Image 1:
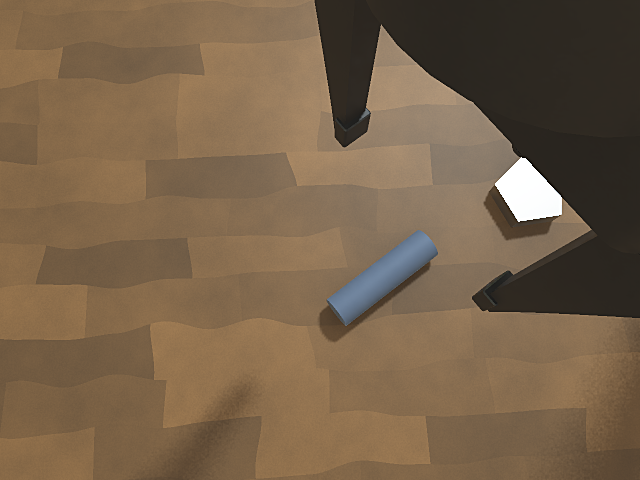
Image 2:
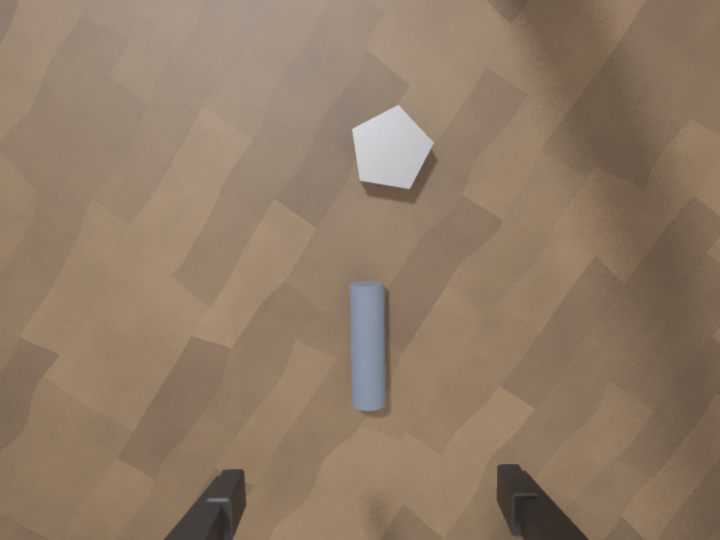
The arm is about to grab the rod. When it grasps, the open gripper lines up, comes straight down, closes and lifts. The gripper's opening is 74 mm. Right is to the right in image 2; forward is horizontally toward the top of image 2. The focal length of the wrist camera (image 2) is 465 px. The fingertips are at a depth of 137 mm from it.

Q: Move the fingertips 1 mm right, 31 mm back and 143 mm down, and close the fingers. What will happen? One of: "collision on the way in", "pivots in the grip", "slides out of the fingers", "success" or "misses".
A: success

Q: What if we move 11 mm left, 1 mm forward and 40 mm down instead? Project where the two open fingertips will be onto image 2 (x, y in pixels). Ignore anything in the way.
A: (244, 422) and (438, 418)

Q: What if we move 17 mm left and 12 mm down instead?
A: (203, 465) and (433, 461)

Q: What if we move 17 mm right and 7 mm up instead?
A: (298, 502) and (563, 498)
